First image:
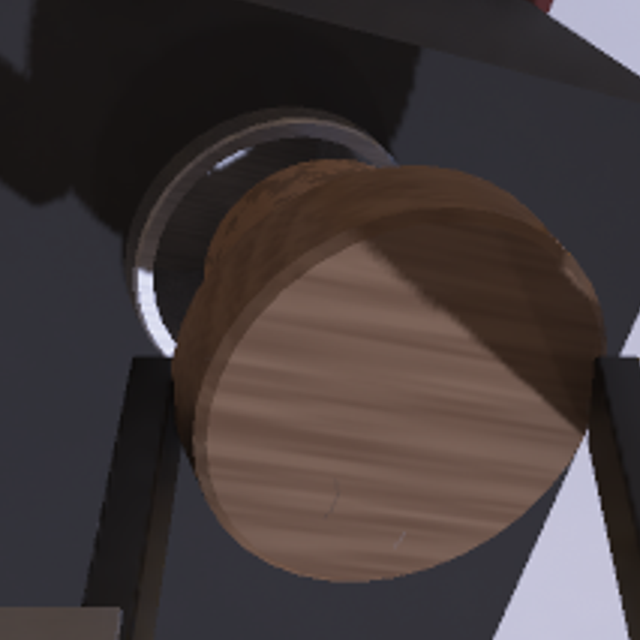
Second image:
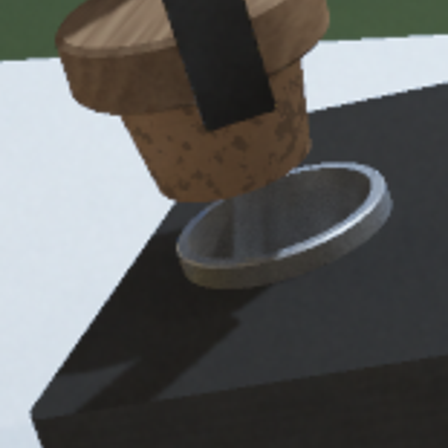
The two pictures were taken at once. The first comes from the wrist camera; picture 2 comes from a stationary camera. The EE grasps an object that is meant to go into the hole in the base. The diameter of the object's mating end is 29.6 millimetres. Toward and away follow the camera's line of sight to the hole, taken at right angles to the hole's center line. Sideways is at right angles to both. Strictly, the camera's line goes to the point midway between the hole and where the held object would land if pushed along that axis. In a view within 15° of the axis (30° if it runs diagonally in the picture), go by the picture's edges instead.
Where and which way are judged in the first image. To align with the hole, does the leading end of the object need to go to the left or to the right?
left

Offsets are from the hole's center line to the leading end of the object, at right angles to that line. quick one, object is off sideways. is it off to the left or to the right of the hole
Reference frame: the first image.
to the right

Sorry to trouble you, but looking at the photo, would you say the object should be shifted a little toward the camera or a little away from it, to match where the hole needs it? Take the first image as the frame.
away

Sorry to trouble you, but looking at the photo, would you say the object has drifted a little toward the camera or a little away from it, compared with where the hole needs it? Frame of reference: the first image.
toward

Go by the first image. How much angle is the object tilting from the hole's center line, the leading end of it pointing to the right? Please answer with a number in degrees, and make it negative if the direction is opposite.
4
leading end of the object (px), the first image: (315, 263)
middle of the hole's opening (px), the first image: (281, 260)
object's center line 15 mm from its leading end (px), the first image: (362, 335)
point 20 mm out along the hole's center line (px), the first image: (349, 346)
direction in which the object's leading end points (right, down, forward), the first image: [-0.33, -0.45, 0.83]
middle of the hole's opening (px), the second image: (279, 211)
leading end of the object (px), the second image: (234, 163)
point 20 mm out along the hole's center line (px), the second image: (239, 93)
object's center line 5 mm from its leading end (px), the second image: (225, 134)
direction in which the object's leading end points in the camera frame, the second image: [0.28, 0.95, 0.17]
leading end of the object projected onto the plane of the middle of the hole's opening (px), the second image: (252, 219)
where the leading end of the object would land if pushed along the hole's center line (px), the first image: (284, 225)
